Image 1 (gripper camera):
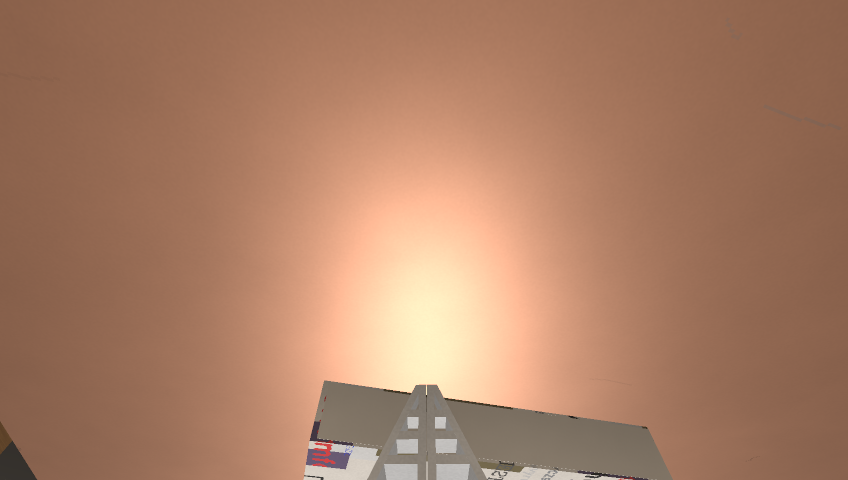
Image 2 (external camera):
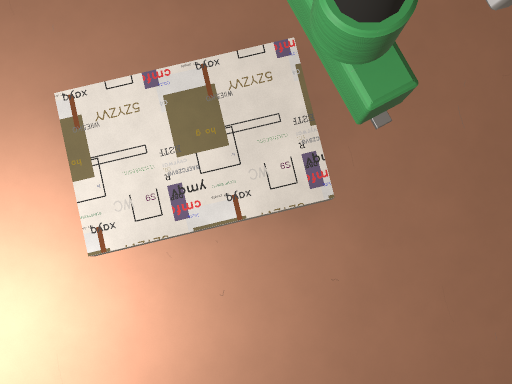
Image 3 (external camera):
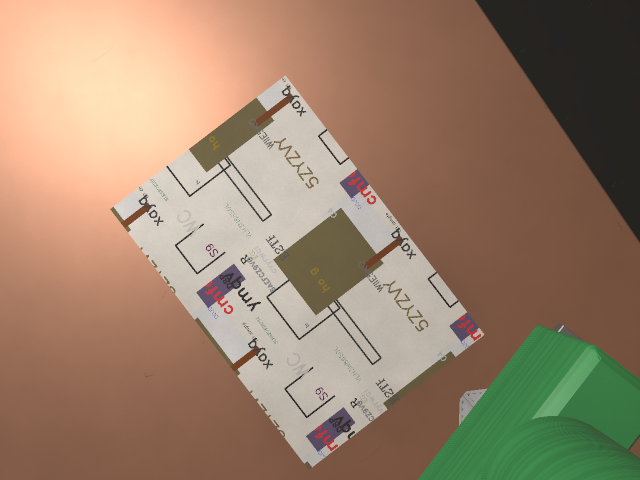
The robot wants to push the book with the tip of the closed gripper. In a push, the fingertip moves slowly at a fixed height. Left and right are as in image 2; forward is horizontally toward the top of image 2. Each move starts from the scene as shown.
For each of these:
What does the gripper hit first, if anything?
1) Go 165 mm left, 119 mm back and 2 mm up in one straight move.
The book
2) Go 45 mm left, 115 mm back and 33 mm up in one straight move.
Nothing
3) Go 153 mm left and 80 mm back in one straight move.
The book
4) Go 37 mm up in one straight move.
Nothing
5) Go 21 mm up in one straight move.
Nothing
